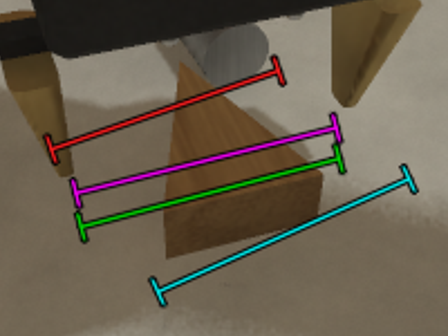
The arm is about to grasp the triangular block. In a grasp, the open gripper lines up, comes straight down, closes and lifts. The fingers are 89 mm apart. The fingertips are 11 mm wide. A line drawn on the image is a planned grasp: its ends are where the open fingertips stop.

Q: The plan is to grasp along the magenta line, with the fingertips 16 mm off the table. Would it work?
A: Yes
